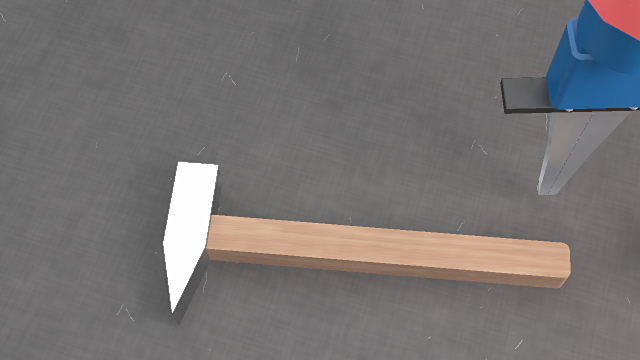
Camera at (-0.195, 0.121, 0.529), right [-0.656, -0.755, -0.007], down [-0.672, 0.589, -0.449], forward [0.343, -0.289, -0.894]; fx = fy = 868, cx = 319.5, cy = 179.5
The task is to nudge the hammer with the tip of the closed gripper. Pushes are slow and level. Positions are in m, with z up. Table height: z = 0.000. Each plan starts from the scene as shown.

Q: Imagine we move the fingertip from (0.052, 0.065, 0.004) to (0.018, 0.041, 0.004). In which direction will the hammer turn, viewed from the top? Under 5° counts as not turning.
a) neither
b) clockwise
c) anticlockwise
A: c

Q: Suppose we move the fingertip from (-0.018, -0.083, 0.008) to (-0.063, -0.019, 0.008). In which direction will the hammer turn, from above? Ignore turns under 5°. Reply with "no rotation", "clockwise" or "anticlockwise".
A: clockwise

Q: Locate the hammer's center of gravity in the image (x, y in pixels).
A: (216, 231)

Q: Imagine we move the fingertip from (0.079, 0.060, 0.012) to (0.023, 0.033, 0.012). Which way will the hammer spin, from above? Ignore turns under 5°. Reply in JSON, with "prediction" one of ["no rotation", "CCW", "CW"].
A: {"prediction": "no rotation"}

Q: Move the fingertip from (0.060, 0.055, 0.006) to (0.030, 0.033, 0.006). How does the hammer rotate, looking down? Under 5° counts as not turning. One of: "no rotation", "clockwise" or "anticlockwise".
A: no rotation

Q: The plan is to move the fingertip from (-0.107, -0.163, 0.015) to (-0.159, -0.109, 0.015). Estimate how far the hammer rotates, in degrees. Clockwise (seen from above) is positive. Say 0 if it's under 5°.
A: 9

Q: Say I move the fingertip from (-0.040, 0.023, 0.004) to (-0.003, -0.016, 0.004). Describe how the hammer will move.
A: It slides, and turns counterclockwise by about 30° (seen from above).

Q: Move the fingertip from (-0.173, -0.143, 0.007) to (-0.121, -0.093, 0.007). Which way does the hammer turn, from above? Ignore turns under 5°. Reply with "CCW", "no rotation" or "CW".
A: no rotation

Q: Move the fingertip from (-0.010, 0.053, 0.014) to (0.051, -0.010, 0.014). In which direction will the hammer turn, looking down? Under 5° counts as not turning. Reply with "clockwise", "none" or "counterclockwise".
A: counterclockwise

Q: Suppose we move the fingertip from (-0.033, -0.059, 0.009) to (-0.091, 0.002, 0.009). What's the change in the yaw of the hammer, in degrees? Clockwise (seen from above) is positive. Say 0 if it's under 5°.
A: 33

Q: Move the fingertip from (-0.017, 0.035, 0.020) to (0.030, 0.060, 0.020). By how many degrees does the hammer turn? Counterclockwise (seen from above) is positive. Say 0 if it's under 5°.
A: -28

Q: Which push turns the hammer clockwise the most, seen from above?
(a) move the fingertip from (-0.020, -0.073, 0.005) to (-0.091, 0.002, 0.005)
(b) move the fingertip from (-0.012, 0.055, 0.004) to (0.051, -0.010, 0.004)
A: (a)

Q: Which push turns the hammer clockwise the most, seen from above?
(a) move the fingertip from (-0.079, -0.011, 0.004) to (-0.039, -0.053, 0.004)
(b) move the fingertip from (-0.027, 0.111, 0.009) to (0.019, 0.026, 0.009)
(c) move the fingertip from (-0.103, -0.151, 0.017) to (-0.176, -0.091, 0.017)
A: (c)
